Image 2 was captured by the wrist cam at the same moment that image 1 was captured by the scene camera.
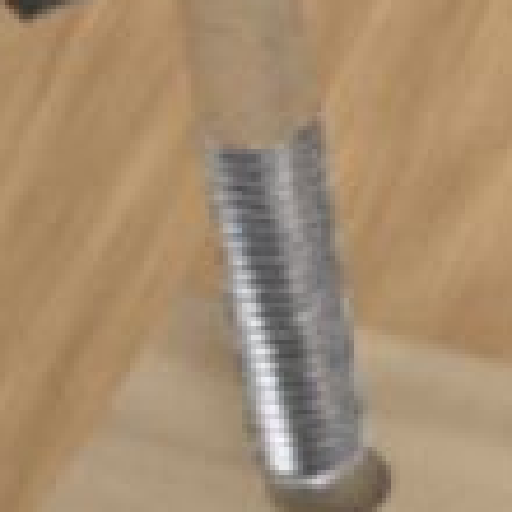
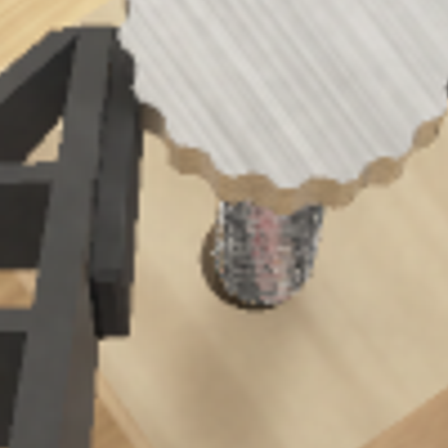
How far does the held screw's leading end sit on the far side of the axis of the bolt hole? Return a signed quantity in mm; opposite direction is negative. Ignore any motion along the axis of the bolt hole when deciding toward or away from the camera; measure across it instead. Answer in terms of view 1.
+0.3
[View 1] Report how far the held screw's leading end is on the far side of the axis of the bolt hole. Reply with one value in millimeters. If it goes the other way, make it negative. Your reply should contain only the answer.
+0.3
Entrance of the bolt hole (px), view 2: [254, 258]
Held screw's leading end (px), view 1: [310, 449]
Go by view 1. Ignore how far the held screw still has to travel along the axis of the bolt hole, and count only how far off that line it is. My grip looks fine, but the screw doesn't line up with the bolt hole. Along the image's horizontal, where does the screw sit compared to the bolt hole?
To the left of it.
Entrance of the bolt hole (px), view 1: [328, 482]
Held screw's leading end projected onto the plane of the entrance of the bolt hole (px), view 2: [264, 268]
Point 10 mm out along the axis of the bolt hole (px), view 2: [251, 223]
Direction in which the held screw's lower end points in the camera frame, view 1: [0.08, 0.60, 0.79]
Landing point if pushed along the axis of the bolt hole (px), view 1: [312, 479]
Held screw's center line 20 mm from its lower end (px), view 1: [274, 224]
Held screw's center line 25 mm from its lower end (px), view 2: [275, 172]
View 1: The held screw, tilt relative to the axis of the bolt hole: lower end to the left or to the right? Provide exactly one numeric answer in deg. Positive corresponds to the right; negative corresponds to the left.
+4
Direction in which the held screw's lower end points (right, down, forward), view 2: [-0.05, 0.45, 0.89]
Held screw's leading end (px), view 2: [263, 258]
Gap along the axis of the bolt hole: 2.9 mm
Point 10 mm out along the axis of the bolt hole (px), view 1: [321, 374]
